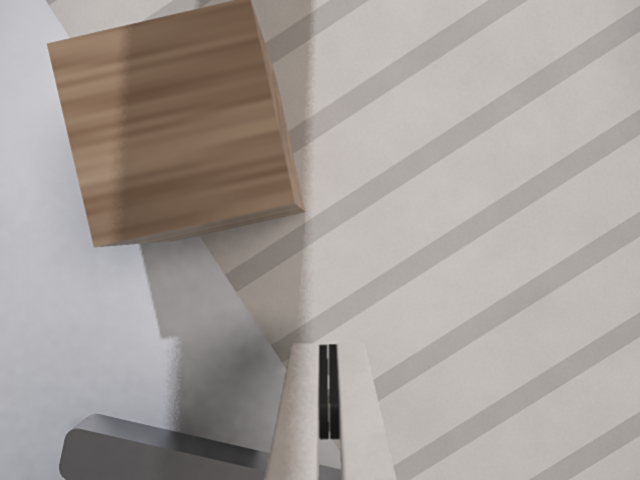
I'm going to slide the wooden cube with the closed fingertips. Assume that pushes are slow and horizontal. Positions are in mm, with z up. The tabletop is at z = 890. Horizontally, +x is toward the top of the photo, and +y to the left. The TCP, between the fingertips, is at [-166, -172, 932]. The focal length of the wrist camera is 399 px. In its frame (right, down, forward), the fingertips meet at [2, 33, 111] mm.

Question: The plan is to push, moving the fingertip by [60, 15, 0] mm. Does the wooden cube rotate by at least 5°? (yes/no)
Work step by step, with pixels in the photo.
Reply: The push goes from [328, 358] to [272, 143].
In the photo, it goes mostly up.
The center of mass is at [203, 145]. Projected to the push's height, it's at [185, 133].
The push's line passes right of the center of mass.
Pushing up, right of the center of mass, turns it counterclockwise.
Answer: yes
